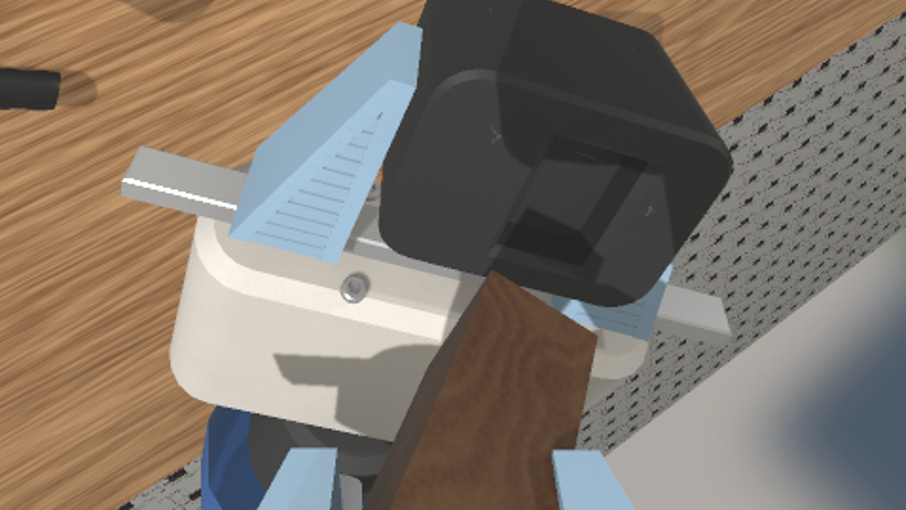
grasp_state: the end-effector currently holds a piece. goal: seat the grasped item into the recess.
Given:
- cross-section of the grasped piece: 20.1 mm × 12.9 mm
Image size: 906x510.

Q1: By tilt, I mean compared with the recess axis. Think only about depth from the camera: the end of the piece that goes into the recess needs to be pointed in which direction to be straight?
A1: Toward the camera
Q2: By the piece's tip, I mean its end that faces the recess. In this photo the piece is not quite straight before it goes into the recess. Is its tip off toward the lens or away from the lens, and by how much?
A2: Away from the lens, 9°
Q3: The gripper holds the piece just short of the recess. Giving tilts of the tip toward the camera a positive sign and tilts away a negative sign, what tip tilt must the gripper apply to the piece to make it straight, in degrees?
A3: +9°
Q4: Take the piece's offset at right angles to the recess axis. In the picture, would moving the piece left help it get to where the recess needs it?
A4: No
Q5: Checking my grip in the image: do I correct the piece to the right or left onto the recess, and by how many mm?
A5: Right, 11.4 mm
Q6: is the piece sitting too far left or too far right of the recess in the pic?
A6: too far left
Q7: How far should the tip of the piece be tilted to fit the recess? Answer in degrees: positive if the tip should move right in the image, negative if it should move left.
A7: -21°
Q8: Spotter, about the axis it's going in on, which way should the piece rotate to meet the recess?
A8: Counterclockwise
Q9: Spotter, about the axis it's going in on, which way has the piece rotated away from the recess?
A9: Clockwise
